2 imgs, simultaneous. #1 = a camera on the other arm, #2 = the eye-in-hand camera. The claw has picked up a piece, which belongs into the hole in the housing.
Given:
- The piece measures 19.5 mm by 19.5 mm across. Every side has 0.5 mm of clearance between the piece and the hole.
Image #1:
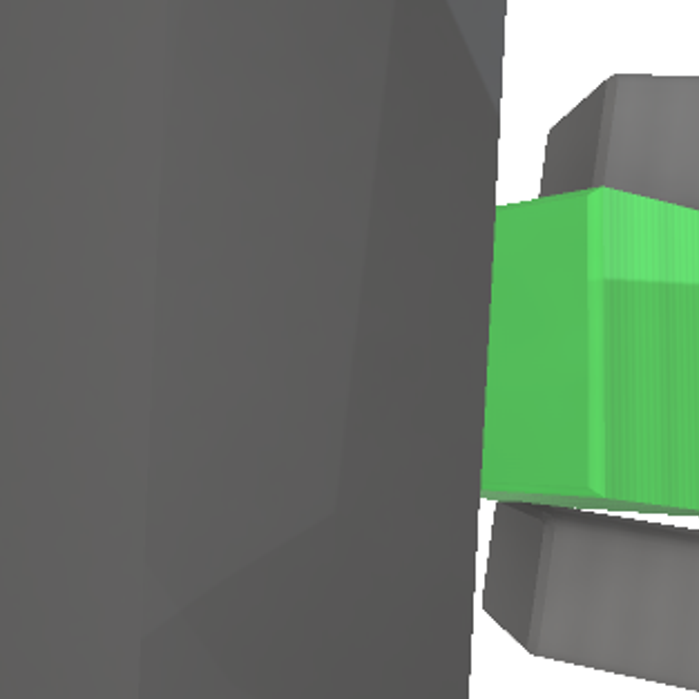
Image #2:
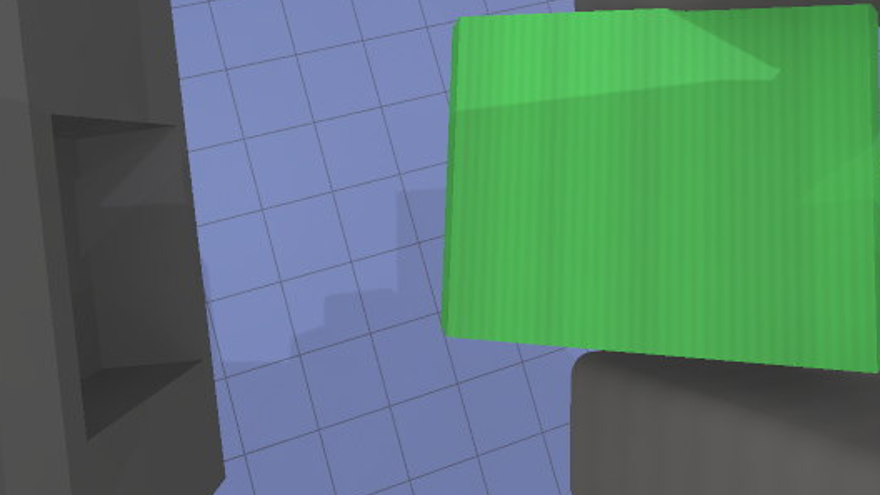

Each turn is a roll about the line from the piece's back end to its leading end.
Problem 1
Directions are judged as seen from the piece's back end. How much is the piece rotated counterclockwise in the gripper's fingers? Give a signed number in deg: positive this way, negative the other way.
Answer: -8
